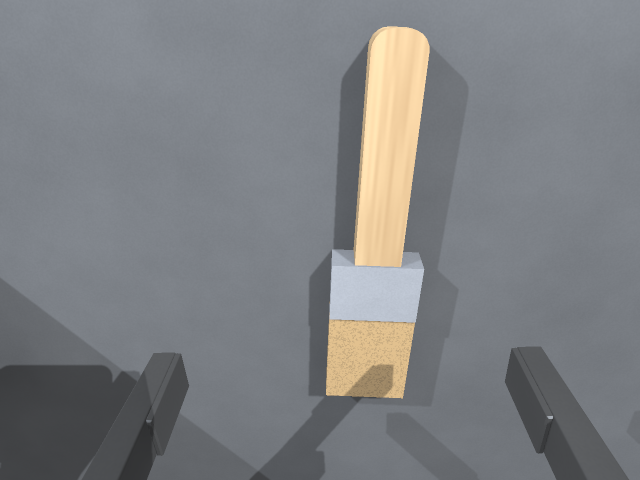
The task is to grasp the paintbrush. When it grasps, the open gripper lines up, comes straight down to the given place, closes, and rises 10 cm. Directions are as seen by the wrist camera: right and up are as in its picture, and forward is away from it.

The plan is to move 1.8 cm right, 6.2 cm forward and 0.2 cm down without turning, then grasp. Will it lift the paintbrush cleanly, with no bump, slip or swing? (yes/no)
yes

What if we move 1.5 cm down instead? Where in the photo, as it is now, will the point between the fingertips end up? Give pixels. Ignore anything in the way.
(344, 416)

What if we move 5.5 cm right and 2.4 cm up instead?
(525, 288)

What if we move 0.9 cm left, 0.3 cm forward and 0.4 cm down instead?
(315, 376)

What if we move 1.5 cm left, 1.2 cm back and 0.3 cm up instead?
(292, 368)
